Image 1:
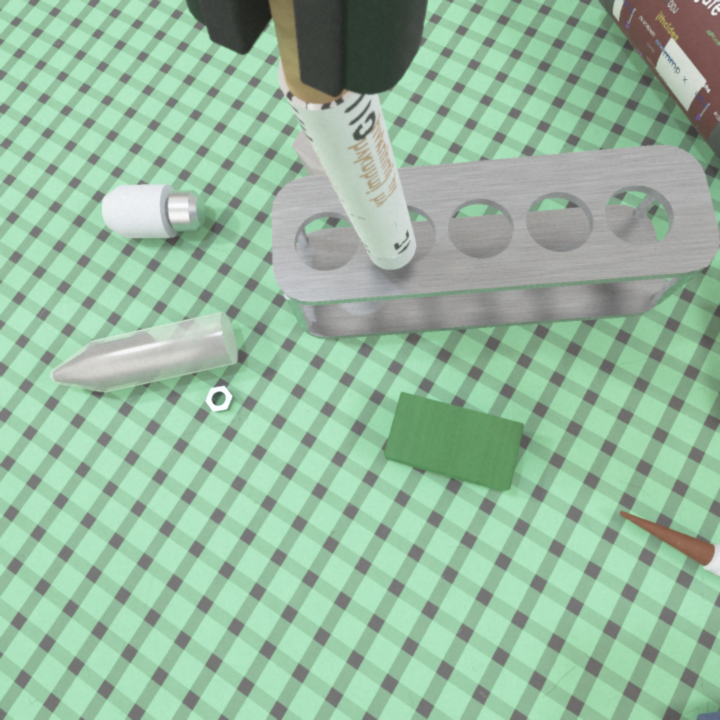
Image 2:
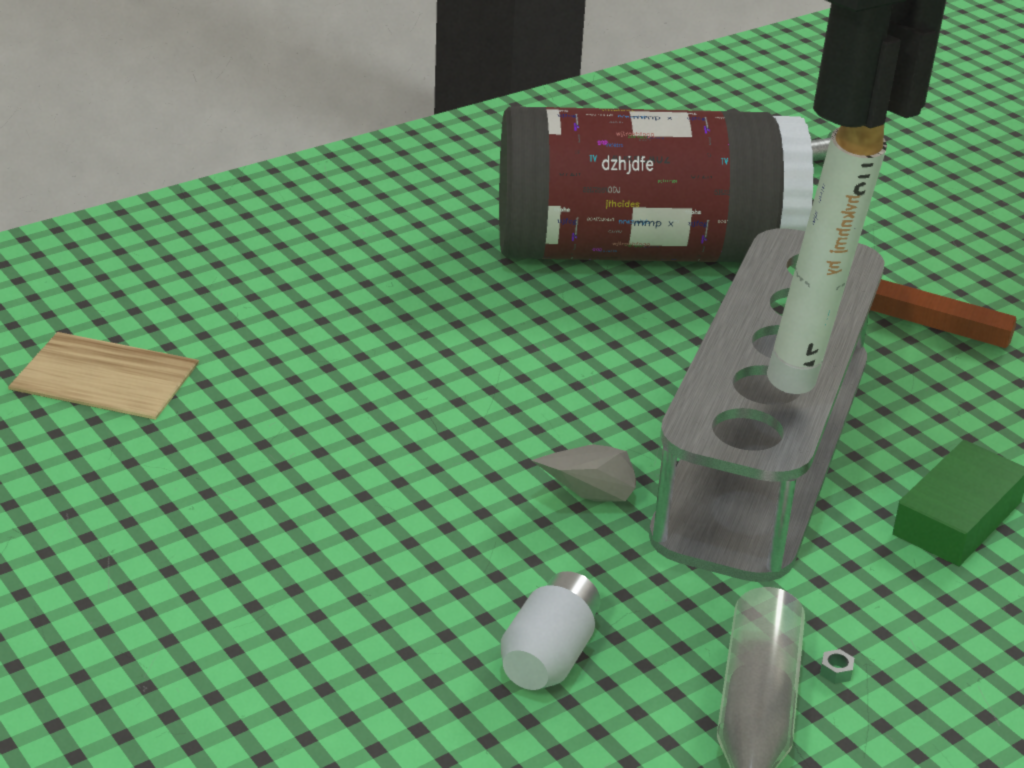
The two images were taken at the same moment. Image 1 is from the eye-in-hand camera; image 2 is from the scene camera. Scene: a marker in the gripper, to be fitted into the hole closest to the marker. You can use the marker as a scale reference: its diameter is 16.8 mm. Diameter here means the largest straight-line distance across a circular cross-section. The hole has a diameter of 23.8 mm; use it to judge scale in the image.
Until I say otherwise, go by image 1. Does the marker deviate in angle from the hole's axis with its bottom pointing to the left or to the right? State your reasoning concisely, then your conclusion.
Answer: Bottom at [392, 247]
50 mm back along its center line: [367, 184]
If it were straight, that would be at [389, 162]
The difference has a component of 22.0 px to the left
At about 3.8 px/mm, that's 22.0 / 3.8 = 5.8 mm
Its rear end leans asin(5.8 / 50) = 7° that way, so its bottom points to the right
=> Right
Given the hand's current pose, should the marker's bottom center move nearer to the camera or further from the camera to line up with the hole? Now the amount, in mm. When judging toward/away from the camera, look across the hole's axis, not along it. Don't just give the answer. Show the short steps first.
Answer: Image 1: bottom at [392, 247], hole at [403, 234]
Image 2: bottom at [791, 378], hole at [767, 384]
Let g be the gap along the axis, d the offset away from image 1's camera, and s the offset to the right in image 1
s ≈ -4.0 mm
In image 1 it looks -4.3 mm out along the axis: 0.45 g + 0.89 d + 0.02 s = -4.3
In image 2 it looks 3.2 mm out along the axis: 0.83 g + 0.12 d + 0.54 s = 3.2
Solving: g = 7.7 mm, d = -8.6 mm
=> Further, 8.6 mm
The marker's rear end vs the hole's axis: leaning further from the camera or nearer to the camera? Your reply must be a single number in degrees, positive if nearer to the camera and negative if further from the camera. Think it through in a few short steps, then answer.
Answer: Bottom at [392, 247]
50 mm back along its center line: [367, 184]
If it were straight, that would be at [389, 162]
The difference has a component of 19.2 px nearer to the camera
At about 3.36 px/mm, that's 19.2 / 3.36 = 5.7 mm
Its rear end leans asin(5.7 / 50) = 7° that way, so its bottom points further from the camera
=> 7
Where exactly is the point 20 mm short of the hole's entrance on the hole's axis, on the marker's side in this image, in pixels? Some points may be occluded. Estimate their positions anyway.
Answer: [403, 206]
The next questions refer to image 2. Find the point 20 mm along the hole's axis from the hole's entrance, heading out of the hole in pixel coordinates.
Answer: [774, 335]
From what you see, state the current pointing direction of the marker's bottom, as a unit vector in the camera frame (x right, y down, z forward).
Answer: [-0.10, 0.72, 0.68]
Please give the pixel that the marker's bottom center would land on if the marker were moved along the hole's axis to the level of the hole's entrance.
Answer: [788, 397]
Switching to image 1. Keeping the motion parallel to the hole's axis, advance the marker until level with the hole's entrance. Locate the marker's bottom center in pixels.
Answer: [392, 256]
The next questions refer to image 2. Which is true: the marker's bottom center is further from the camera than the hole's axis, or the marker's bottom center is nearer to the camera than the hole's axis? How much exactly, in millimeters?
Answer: Nearer, 5.7 mm
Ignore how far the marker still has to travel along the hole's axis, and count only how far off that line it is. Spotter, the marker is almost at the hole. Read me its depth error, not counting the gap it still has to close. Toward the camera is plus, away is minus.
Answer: +5.7 mm
